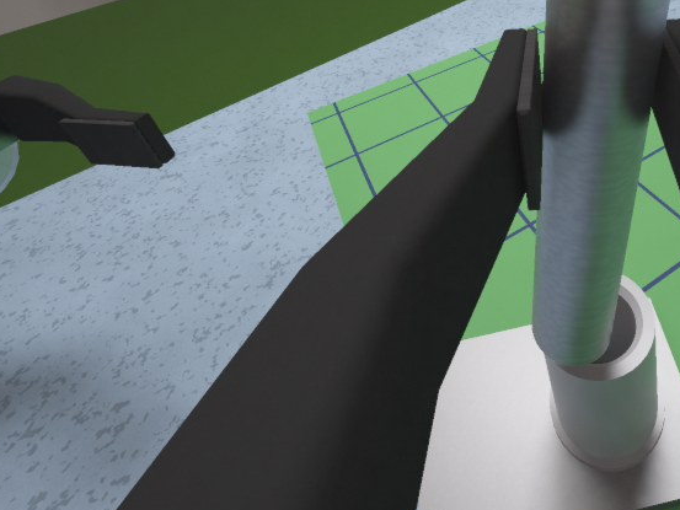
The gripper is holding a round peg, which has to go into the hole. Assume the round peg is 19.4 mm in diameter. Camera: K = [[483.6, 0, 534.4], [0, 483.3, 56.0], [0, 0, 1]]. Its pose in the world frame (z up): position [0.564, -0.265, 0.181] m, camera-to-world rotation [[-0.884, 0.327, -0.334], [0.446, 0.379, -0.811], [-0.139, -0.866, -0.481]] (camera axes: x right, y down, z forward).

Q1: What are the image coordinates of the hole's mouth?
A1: (595, 318)
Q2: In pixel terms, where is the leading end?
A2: (571, 325)
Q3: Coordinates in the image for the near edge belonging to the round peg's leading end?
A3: (576, 366)
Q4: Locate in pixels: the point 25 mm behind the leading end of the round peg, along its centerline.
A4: (579, 254)
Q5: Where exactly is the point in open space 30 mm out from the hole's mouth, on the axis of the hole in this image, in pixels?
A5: (585, 241)
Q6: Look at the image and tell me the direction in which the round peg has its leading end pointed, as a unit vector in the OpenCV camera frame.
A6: [-0.03, 0.88, 0.48]
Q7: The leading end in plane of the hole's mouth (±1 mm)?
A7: No
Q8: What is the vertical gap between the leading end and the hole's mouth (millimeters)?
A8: 9.1 mm
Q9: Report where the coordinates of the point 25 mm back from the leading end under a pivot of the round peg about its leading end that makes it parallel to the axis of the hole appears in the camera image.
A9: (559, 256)
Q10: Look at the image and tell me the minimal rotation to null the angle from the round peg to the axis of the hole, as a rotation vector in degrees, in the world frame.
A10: [4, 9, 0]
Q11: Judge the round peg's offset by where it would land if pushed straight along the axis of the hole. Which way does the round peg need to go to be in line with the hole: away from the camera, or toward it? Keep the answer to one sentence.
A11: It needs to go away from the camera.
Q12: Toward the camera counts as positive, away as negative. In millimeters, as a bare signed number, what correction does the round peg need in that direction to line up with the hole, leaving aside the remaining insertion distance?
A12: -6.5
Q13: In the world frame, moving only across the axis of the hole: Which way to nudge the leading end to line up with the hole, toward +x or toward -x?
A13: -x
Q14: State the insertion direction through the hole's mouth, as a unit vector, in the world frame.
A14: [0.00, 0.00, -1.00]
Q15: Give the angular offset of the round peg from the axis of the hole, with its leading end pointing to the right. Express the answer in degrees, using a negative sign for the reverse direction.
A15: -10
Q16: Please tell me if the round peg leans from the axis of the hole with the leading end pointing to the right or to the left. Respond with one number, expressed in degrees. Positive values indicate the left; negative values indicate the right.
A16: 10
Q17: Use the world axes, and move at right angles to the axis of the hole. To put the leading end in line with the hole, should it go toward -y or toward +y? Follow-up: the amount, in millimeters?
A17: -y, 3.4 mm
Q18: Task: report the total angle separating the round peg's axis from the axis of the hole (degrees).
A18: 10°
